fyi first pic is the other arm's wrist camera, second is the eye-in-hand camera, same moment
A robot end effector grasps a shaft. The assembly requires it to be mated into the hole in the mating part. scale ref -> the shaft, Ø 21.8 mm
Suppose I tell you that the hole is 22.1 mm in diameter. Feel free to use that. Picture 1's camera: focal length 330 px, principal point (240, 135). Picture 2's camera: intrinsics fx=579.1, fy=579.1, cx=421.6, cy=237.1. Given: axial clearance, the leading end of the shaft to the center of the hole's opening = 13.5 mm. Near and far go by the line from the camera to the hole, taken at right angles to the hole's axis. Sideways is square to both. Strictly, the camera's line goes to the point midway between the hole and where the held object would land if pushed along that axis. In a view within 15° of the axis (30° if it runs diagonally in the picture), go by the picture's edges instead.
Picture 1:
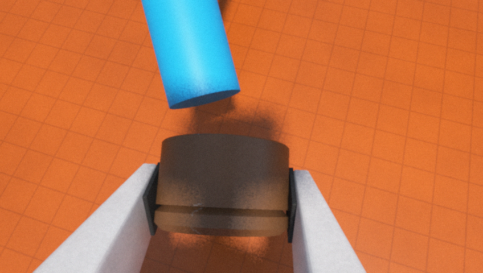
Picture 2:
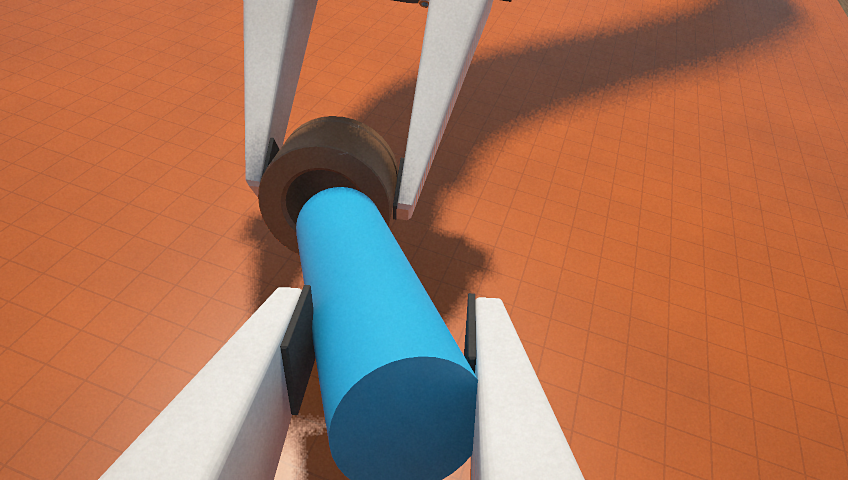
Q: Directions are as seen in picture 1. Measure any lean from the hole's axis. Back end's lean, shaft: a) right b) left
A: b

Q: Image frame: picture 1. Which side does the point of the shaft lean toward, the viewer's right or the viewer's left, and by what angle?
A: The viewer's right, 18°

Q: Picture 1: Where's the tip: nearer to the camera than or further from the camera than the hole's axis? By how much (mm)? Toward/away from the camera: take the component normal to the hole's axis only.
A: 2 mm nearer

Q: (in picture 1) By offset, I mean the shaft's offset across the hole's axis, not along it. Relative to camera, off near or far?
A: Near

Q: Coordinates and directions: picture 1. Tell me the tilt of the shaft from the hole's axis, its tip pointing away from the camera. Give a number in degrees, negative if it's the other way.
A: 11

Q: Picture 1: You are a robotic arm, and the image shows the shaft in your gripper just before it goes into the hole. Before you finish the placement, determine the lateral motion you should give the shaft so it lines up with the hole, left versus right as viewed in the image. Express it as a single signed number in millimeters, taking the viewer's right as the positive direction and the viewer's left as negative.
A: +7 mm

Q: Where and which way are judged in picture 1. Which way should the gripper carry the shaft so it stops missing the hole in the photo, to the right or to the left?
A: It should carry it to the right.
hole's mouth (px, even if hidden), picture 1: (226, 146)
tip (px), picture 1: (205, 99)
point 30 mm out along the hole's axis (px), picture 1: (231, 53)
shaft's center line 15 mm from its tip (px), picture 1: (192, 51)
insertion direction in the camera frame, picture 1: [-0.05, 0.98, -0.21]
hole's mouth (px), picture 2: (324, 207)
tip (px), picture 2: (339, 228)
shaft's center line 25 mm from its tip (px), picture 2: (353, 266)
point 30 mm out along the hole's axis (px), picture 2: (297, 269)
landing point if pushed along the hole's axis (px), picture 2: (348, 203)
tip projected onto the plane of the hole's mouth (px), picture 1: (202, 144)

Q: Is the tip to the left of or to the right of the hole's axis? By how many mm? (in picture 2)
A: 6 mm right

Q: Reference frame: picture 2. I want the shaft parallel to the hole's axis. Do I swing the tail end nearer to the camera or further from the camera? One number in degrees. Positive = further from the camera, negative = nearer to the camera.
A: 17
